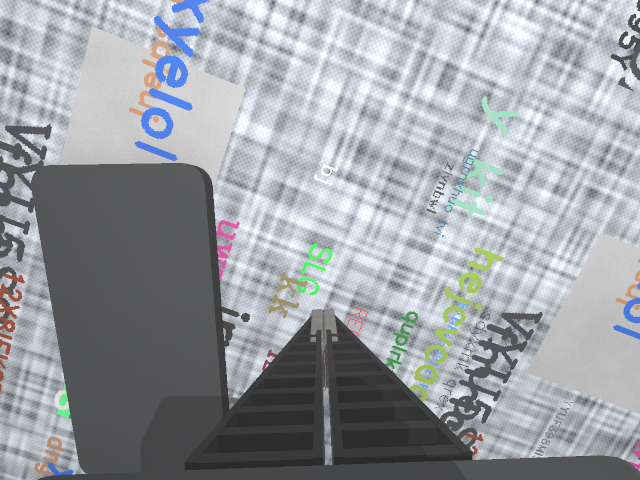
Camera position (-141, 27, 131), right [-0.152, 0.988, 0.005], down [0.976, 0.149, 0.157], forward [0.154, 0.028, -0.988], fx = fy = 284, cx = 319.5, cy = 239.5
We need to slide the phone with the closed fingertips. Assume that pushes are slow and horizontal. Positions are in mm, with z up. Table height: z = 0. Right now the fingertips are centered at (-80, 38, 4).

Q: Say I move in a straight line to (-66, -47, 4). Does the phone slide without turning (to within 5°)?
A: Yes.

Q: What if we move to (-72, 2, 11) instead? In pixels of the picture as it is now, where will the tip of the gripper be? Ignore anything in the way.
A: (242, 339)

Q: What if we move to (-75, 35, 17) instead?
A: (313, 350)

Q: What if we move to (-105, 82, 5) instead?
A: (423, 291)

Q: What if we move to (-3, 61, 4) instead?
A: (343, 470)

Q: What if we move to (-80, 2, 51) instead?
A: (211, 379)
